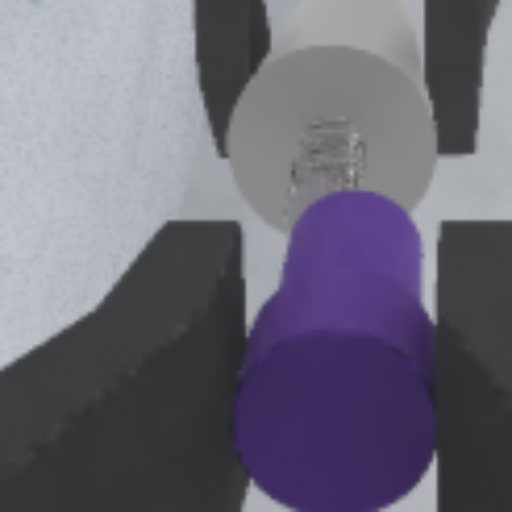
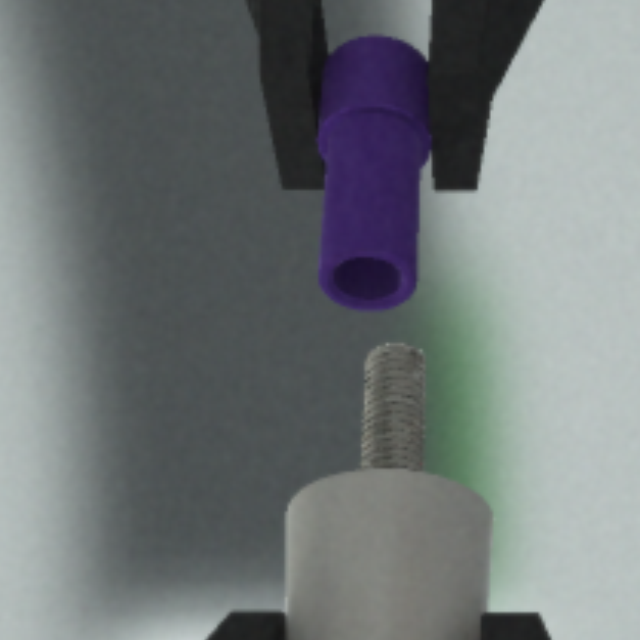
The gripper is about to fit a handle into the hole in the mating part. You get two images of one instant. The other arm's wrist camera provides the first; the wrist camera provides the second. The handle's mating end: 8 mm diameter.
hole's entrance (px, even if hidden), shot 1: (355, 252)
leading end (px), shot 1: (320, 212)
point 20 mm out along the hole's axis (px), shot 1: (363, 188)
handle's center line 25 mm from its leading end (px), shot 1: (333, 143)
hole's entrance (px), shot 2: (367, 283)
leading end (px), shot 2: (396, 359)
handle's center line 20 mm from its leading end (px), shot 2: (391, 494)
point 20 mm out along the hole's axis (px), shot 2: (360, 408)
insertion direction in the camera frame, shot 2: [0.02, -0.87, 0.49]
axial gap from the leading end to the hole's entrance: 12.3 mm
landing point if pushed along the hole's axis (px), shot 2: (399, 283)
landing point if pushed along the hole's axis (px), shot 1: (312, 254)
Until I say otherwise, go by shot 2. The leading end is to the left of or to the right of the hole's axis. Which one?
right
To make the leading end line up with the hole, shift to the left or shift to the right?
left
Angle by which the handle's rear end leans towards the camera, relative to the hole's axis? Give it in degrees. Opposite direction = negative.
0
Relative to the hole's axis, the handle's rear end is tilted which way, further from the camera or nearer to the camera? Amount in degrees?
0°
